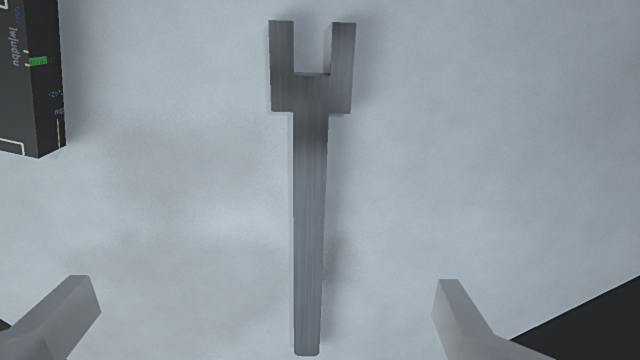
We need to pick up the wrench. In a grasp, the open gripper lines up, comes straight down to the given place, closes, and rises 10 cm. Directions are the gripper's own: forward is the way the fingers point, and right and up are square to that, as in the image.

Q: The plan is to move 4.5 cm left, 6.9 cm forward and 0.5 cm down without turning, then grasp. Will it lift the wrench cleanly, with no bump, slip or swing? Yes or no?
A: No

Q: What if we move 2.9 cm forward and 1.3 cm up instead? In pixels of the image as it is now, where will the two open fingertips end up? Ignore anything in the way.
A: (132, 214) and (416, 217)

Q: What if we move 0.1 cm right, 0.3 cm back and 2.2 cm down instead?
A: (111, 350) and (430, 353)

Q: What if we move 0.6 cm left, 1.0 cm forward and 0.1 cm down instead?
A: (97, 276) and (408, 279)

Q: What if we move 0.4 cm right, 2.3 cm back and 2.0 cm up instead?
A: (32, 300) and (493, 305)
